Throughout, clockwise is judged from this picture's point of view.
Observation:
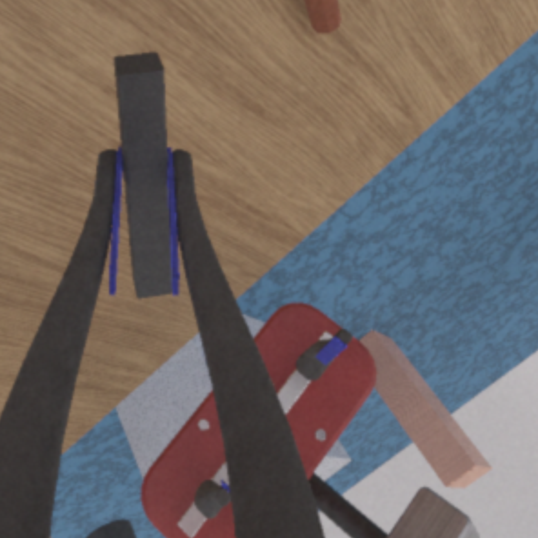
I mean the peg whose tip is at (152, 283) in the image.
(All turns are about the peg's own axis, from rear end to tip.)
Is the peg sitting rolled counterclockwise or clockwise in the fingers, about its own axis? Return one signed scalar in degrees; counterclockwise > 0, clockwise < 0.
9.1
